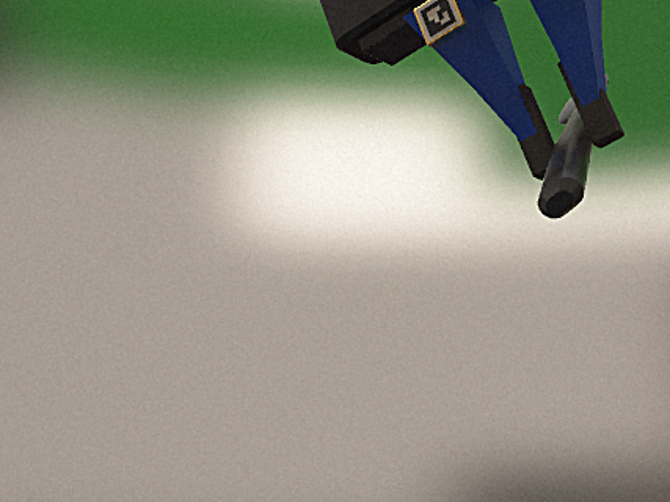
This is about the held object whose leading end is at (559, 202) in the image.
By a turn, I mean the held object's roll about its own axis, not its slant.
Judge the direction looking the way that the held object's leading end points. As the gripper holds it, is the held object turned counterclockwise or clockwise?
Clockwise
